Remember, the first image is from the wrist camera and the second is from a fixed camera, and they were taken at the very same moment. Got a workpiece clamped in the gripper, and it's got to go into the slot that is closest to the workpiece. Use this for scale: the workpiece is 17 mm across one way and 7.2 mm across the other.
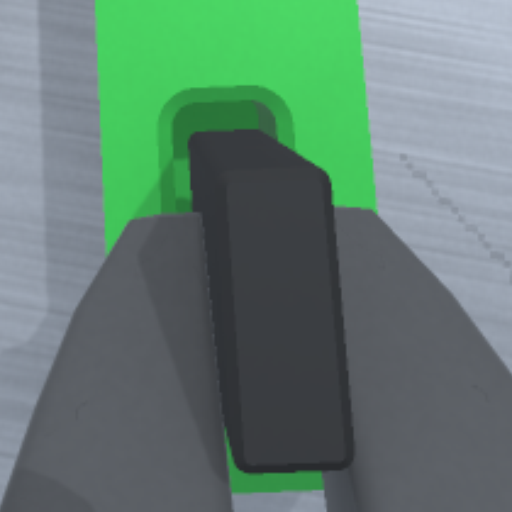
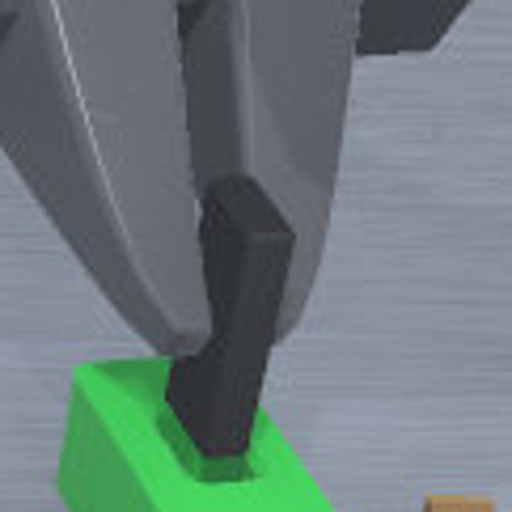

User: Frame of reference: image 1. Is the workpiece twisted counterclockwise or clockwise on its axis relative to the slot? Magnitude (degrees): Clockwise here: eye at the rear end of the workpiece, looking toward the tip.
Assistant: 0.0°
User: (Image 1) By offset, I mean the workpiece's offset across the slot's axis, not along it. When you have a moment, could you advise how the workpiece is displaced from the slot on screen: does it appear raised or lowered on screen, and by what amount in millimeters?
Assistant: Lowered, 1.1 mm
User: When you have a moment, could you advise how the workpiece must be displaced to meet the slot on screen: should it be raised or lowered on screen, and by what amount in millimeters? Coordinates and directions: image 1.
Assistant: Raised, 1.1 mm
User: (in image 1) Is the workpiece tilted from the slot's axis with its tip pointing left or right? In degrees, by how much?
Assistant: 0.5° right
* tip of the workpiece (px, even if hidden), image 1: (232, 227)
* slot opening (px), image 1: (231, 213)
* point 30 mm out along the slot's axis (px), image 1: (273, 279)
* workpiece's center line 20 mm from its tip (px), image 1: (256, 268)
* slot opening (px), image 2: (205, 439)
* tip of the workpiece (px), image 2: (204, 428)
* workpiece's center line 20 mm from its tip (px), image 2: (230, 307)
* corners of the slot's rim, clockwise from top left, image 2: (150, 406), (213, 400), (262, 473), (197, 479)
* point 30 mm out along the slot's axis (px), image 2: (242, 255)
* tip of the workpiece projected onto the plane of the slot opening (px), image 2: (203, 435)
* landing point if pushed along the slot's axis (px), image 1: (231, 225)
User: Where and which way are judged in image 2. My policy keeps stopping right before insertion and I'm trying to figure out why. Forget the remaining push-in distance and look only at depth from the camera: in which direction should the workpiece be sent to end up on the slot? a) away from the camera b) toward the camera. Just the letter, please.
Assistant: b
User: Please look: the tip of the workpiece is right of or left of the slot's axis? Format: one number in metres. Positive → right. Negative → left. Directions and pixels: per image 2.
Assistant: -0.0004
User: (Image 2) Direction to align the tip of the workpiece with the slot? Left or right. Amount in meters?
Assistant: 0.0004 m right
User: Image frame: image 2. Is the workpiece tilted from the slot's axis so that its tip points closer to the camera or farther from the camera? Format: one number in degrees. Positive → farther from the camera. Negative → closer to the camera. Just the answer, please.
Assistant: 0.2
